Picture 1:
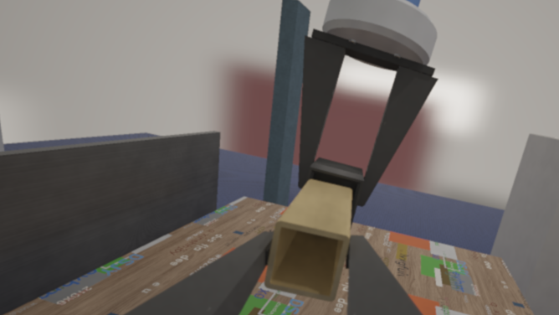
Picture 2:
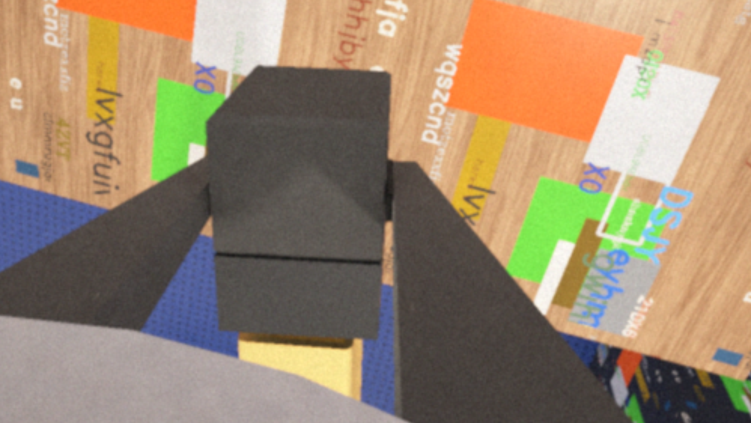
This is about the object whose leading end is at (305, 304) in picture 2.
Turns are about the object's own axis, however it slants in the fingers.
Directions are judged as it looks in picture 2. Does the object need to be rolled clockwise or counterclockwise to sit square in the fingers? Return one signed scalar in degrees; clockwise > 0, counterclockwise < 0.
11
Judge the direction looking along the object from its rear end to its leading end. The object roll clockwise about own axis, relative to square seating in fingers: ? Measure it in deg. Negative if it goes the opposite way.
11
